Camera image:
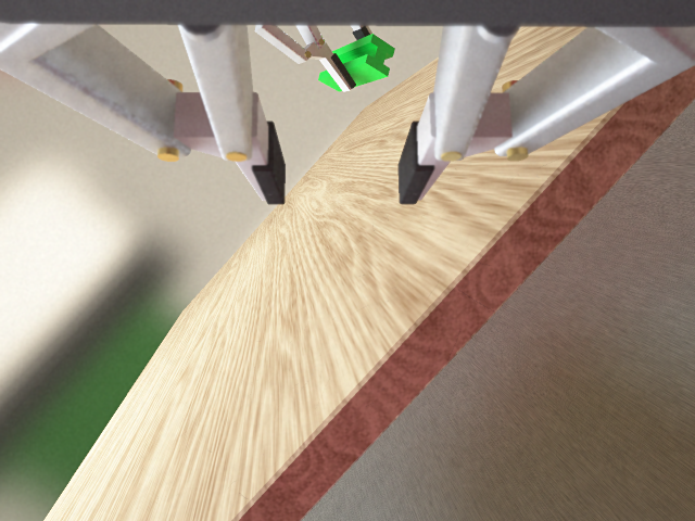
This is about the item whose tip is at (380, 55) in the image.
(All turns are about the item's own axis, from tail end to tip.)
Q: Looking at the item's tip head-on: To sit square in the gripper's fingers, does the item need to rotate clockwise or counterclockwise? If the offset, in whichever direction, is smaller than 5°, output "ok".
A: clockwise
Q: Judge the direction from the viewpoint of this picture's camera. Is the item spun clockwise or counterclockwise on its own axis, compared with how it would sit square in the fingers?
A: counterclockwise
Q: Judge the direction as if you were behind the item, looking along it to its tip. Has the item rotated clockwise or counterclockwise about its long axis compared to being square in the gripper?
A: clockwise
